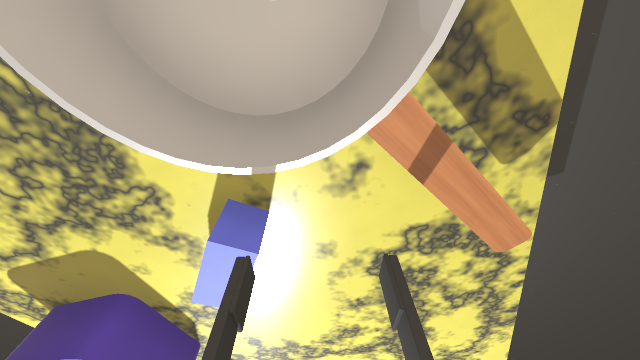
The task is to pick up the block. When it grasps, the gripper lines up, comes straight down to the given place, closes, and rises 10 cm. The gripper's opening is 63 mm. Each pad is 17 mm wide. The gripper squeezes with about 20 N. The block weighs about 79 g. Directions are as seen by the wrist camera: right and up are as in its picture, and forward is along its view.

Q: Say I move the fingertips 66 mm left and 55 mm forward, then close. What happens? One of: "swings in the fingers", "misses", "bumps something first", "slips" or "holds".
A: holds

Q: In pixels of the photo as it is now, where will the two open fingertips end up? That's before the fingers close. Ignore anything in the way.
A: [183, 237] and [270, 236]

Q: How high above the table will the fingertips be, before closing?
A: 15 mm

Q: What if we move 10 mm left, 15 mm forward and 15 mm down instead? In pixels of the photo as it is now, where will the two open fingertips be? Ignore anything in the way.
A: [243, 284] and [355, 282]

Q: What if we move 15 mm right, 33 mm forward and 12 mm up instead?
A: [291, 228] and [390, 227]

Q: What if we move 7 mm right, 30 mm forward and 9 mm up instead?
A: [277, 234] and [378, 233]

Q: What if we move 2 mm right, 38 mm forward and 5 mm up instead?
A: [273, 237] and [369, 236]

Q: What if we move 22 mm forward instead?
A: [263, 252] and [371, 251]

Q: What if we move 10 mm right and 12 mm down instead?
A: [272, 290] and [400, 288]

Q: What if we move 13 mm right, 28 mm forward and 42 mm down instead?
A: [287, 317] and [390, 315]
